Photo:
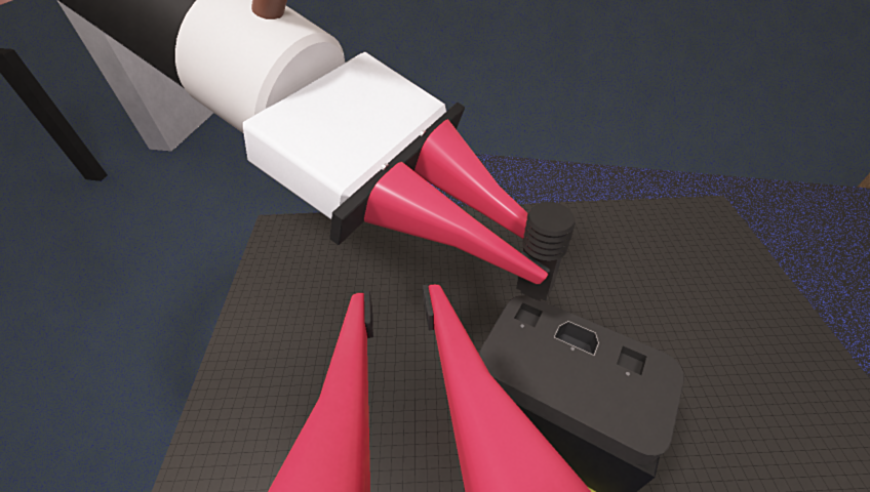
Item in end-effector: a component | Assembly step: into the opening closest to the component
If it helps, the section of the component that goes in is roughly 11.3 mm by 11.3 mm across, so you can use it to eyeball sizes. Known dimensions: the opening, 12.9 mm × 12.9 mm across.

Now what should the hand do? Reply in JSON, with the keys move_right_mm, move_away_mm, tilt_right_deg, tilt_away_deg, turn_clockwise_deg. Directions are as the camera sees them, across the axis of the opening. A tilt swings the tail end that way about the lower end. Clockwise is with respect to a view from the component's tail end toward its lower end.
{"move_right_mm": 0.0, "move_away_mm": -0.1, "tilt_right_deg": 0, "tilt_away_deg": 0, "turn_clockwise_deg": 0}
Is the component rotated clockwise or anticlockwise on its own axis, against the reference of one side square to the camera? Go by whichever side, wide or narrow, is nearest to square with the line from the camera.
clockwise
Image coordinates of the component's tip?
[533, 294]
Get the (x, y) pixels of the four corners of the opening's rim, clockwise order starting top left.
[522, 302], [542, 311], [534, 327], [513, 318]
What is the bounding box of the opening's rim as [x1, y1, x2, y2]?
[513, 302, 542, 327]
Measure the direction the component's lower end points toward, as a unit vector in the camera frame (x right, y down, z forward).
[0.02, 0.68, 0.74]
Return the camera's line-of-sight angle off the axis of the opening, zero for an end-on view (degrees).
36°
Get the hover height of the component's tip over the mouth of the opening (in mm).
19.6 mm
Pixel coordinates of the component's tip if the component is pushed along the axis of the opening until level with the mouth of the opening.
[528, 314]
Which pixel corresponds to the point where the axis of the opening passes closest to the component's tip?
[533, 294]
